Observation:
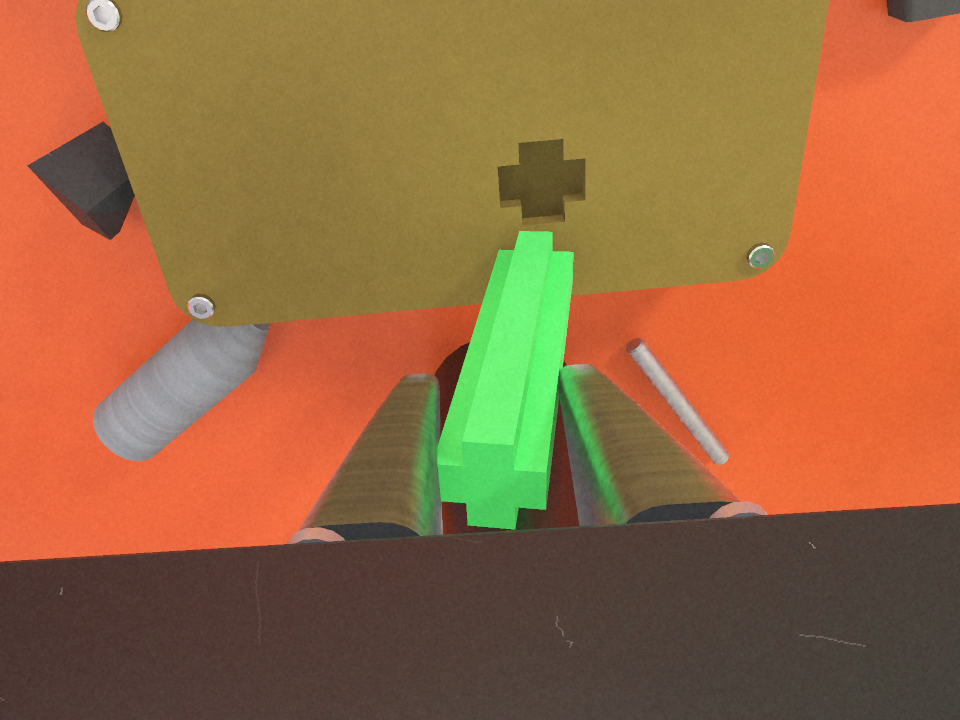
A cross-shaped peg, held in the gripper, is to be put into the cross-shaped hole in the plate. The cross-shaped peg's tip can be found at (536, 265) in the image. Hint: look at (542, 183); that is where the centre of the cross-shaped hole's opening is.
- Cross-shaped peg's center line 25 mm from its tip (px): (521, 333)
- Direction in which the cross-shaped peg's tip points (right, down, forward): [0.16, -0.55, 0.82]
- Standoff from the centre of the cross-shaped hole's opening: 3.1 mm
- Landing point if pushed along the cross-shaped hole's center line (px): (534, 258)
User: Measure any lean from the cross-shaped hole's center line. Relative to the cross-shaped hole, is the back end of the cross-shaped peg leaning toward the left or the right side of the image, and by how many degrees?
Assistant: Toward the left side, 11 degrees
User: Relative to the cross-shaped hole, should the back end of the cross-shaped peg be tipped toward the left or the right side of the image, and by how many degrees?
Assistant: Toward the right side, 11 degrees
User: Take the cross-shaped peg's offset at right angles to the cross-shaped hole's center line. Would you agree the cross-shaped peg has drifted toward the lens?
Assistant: No
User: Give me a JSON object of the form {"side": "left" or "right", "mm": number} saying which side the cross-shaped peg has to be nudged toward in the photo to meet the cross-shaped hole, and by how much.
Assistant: {"side": "right", "mm": 4.9}
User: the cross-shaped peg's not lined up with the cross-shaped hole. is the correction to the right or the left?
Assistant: to the right
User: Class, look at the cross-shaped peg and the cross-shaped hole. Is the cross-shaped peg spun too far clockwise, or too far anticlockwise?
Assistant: clockwise
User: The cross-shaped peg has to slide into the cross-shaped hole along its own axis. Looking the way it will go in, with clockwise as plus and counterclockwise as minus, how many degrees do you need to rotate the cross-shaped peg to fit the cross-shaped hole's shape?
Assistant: -2°
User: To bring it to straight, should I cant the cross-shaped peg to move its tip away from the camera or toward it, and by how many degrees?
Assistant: Tip toward the camera, 4°
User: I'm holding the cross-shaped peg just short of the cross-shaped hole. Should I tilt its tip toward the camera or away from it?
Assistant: Toward the camera.
